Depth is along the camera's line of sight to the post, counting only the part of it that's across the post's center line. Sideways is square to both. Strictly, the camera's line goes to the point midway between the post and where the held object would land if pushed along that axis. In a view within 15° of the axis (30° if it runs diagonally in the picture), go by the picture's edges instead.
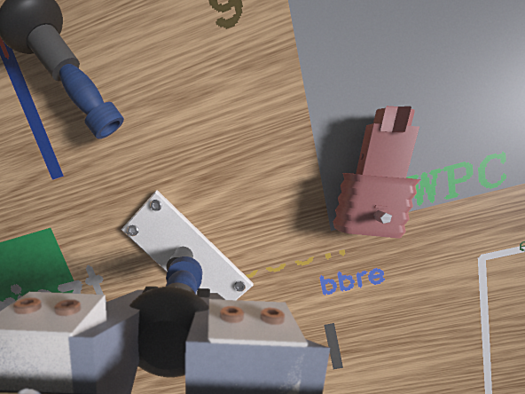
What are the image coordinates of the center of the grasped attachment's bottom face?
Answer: (185, 272)
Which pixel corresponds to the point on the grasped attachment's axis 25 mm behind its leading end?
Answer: (180, 293)
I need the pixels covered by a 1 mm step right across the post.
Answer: 2.0
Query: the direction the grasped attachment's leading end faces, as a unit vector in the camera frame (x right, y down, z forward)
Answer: [0.02, -0.26, 0.97]
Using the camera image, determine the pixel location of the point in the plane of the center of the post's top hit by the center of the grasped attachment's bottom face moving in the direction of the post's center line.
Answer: (186, 270)
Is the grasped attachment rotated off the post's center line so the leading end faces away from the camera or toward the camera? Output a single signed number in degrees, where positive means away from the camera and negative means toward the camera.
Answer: 4
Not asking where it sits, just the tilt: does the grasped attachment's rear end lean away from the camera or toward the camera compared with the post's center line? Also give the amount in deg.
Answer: 4° toward
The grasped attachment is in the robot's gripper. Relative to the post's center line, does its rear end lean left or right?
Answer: right
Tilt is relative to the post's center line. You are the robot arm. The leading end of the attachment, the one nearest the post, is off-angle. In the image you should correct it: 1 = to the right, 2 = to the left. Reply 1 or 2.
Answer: 1
